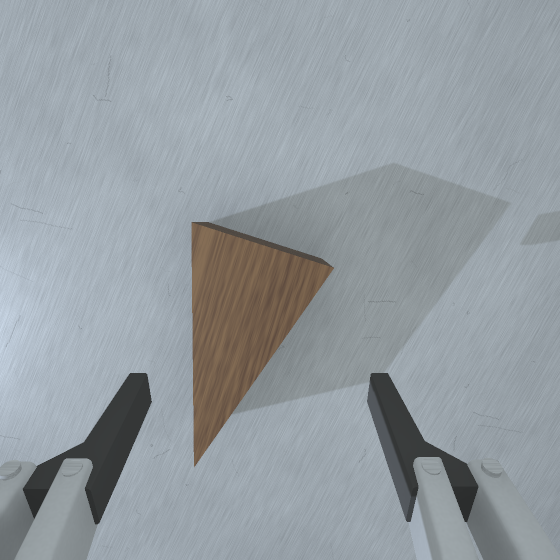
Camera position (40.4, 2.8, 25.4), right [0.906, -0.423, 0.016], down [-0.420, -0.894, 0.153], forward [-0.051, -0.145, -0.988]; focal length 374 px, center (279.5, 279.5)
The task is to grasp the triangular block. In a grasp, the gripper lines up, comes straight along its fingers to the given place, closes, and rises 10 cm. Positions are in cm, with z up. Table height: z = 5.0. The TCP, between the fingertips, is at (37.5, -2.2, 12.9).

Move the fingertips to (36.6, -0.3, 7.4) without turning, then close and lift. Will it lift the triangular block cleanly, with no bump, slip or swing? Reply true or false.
true
